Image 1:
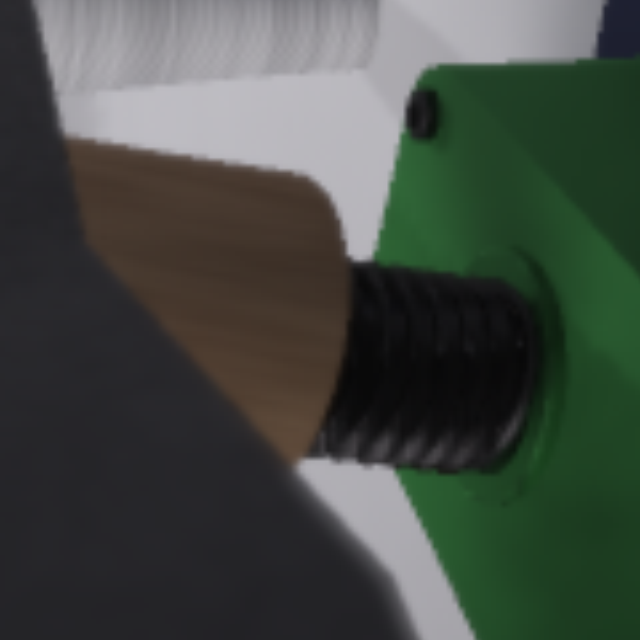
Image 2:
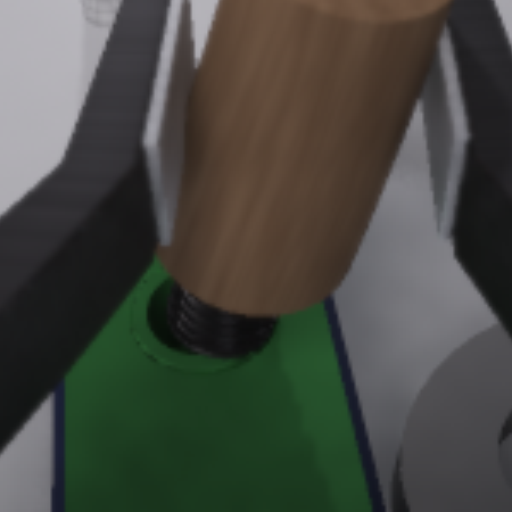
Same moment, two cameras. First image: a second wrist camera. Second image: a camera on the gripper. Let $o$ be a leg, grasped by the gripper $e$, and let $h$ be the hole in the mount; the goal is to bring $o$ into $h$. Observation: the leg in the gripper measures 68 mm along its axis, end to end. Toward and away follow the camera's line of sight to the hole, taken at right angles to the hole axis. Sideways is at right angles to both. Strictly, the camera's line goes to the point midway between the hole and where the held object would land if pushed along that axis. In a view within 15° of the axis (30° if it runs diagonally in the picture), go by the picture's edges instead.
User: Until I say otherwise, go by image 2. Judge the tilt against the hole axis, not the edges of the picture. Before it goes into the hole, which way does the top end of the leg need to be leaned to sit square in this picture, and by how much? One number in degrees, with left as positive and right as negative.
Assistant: 14°

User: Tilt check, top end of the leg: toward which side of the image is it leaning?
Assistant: Right

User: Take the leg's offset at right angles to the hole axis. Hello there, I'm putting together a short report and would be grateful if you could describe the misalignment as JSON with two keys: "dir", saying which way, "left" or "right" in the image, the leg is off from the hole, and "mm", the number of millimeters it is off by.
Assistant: {"dir": "right", "mm": 2}

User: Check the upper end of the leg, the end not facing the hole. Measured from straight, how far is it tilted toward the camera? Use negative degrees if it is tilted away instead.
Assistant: 2°

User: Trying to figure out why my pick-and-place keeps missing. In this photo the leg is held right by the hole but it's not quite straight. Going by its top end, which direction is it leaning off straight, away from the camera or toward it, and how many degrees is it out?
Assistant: Toward the camera, 2°

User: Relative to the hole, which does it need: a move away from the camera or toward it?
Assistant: away

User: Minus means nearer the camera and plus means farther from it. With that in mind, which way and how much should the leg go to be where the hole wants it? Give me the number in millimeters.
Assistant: +3 mm
